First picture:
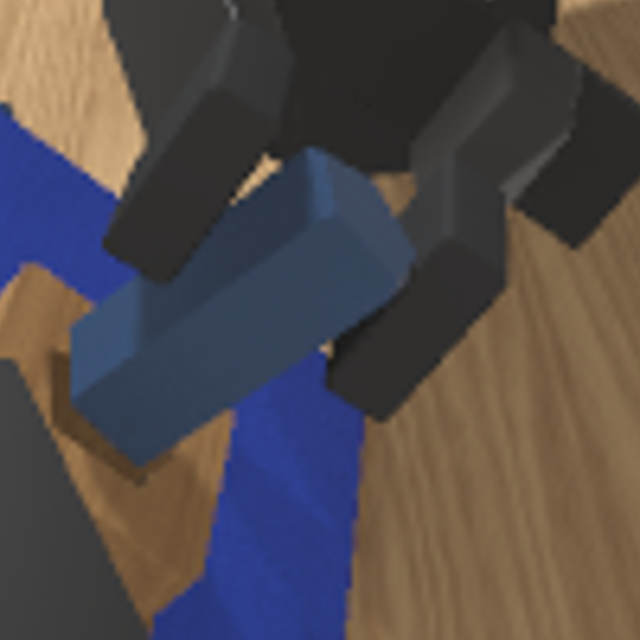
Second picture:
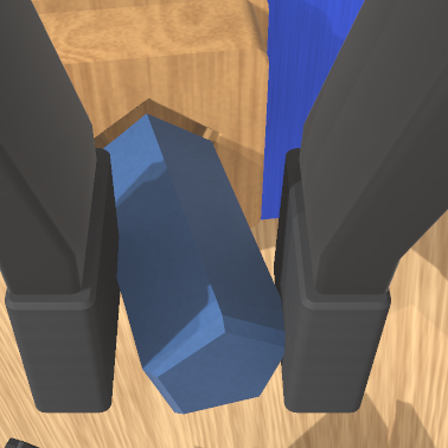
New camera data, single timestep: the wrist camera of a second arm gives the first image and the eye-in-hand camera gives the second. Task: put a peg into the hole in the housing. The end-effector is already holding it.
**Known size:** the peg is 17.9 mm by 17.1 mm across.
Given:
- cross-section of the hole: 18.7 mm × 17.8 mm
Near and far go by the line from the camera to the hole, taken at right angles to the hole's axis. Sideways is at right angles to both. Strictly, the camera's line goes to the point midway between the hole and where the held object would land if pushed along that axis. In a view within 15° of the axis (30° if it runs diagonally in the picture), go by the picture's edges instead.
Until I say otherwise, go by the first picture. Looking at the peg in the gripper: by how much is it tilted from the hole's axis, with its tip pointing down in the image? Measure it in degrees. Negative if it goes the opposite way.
-9
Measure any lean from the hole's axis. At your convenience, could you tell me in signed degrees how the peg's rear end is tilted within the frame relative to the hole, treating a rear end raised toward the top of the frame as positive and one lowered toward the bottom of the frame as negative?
-9°
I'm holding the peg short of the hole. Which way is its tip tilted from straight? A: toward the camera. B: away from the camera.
A
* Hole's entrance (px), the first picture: (110, 413)
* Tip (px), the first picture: (111, 400)
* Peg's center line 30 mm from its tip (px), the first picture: (314, 255)
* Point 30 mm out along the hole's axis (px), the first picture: (280, 241)
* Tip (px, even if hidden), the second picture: (148, 162)
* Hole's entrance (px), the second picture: (154, 157)
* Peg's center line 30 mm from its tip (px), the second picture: (205, 324)
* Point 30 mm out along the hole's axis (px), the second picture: (173, 322)
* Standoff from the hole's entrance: 1.3 mm
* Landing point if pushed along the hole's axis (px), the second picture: (147, 156)
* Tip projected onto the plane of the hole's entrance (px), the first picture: (104, 407)
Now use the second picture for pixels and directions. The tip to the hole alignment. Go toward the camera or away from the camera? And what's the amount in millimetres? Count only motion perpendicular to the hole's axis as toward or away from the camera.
Away, 0.3 mm
